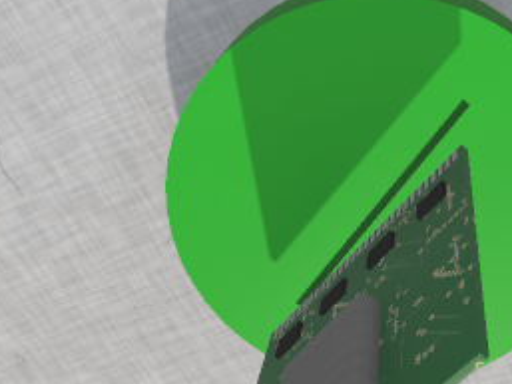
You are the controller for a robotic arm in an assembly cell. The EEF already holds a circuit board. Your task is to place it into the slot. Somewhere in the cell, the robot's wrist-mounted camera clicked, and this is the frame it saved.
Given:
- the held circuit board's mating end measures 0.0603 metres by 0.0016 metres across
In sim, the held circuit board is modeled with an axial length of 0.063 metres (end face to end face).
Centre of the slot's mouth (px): [377, 209]
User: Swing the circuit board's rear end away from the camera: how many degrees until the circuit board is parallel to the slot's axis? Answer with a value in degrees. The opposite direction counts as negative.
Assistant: -2
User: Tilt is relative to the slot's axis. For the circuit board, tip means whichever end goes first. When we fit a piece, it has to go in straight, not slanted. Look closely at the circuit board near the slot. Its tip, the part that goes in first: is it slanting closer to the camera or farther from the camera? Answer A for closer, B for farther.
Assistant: A
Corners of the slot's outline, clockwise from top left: [460, 101], [468, 107], [304, 305], [297, 300]
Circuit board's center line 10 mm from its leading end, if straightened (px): [360, 272]
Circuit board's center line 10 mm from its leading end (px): [359, 274]
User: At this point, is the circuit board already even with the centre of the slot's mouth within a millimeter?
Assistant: No
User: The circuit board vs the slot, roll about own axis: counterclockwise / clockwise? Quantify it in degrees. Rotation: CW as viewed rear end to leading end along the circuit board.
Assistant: 4° clockwise
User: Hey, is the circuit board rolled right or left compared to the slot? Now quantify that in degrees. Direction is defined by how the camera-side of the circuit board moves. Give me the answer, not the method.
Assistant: 4° right
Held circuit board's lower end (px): [363, 247]
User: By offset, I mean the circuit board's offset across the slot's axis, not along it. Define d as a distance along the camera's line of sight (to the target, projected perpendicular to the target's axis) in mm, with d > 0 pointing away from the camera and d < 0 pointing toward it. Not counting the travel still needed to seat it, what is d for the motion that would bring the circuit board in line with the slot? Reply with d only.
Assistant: -3.7
